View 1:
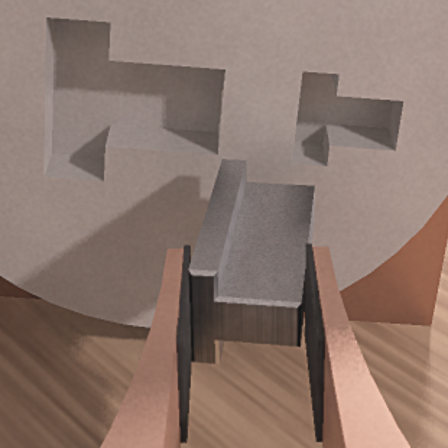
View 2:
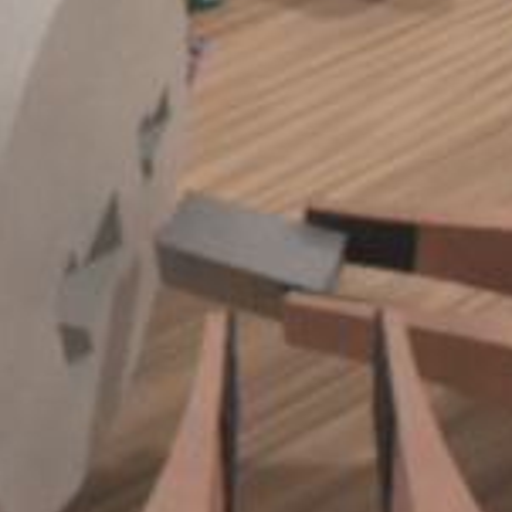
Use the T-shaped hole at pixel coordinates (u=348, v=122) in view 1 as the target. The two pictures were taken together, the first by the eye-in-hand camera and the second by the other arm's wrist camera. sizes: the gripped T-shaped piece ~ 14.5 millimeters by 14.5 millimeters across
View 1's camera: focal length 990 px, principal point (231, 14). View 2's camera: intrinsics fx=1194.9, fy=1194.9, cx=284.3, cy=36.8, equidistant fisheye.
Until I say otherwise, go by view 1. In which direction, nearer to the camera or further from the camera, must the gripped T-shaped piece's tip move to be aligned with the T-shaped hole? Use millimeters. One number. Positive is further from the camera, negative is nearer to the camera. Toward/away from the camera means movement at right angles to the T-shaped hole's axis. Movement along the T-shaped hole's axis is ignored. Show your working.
View 1: tip at (268, 200), T-shaped hole at (348, 122)
View 2: tip at (171, 230), T-shaped hole at (154, 131)
Let g be the gap along the axis, d the offset away from view 1's camera, and s the offset to the right in view 1
s ≈ -14.3 mm
In view 1 it looks 9.3 mm out along the axis: 0.47 g + 0.88 d + 0.08 s = 9.3
In view 2 it looks 6.0 mm out along the axis: 0.97 g + 0.21 d + 0.12 s = 6.0
Solving: g = 6.1 mm, d = 8.6 mm
Final answer: -8.6

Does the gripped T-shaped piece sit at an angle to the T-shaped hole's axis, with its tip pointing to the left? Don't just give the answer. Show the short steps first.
Tip at (268, 200)
30 mm back along its center line: (245, 319)
If it were straight, that would be at (276, 324)
The difference has a component of 29.7 px to the left
At about 7.67 px/mm, that's 29.7 / 7.67 = 3.9 mm
Its rear end leans asin(3.9 / 30) = 7° that way, so its tip points to the right
Final answer: No

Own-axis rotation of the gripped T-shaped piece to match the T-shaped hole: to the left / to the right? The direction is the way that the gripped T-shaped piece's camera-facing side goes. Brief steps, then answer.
Across its tip, its midline runs from (226, 198) to (311, 203)
Matched to the T-shaped hole, that would run from (226, 194) to (311, 207)
So it's rolled about 5° to the left
Final answer: Right

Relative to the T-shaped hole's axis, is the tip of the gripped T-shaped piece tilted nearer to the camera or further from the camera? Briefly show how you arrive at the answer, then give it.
Tip at (268, 200)
30 mm back along its center line: (245, 319)
If it were straight, that would be at (276, 324)
The difference has a component of 7.4 px nearer to the camera
At about 6.35 px/mm, that's 7.4 / 6.35 = 1.2 mm
Its rear end leans asin(1.2 / 30) = 2° that way, so its tip points further from the camera
Final answer: Further

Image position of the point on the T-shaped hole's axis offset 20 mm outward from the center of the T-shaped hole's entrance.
(363, 187)

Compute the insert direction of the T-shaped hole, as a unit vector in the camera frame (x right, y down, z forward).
[0.00, -0.36, 0.93]

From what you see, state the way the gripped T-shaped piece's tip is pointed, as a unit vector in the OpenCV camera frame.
[0.14, -0.34, 0.93]

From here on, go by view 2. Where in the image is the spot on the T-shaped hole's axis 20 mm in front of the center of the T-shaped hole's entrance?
(264, 151)

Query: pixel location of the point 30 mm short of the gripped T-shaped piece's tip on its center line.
(331, 278)

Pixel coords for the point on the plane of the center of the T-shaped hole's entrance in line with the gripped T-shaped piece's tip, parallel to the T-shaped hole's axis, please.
(139, 224)

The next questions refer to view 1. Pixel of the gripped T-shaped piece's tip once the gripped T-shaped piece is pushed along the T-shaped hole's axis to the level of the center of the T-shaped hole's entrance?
(267, 181)
